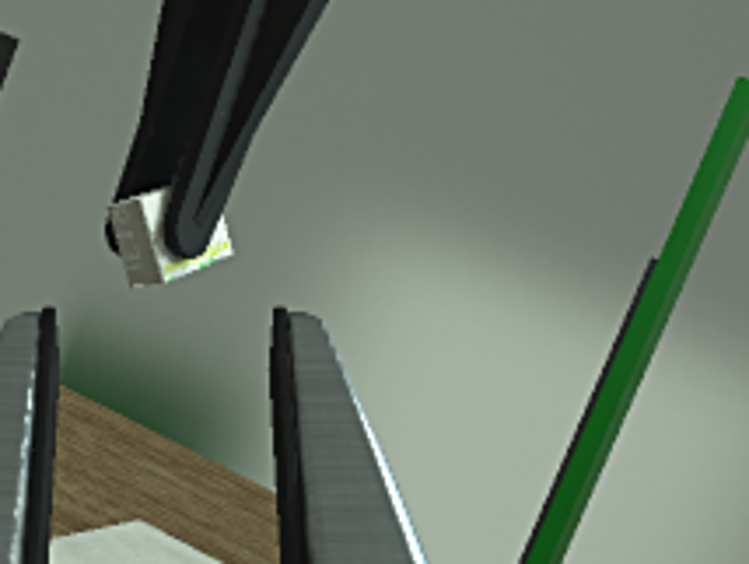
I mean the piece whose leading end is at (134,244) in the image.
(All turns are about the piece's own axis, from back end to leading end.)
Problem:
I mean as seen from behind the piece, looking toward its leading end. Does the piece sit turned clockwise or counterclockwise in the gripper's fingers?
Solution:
Clockwise
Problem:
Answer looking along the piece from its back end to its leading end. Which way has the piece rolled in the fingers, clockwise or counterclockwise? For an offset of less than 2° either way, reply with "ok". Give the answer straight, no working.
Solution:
Clockwise
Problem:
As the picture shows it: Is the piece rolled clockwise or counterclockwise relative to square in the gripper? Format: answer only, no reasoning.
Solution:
Counterclockwise
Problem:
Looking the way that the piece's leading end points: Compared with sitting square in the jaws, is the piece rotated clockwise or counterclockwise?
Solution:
Clockwise
